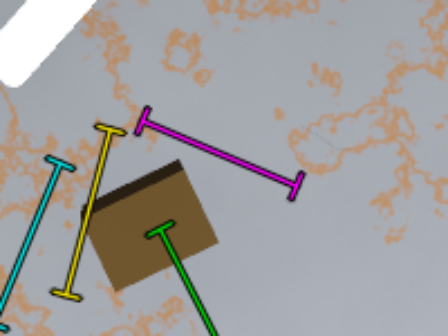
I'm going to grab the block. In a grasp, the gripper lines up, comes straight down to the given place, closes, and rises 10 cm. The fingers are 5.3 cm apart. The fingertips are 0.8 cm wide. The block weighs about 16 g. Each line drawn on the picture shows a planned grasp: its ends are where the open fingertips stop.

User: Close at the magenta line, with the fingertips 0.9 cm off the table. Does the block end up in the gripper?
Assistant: No.
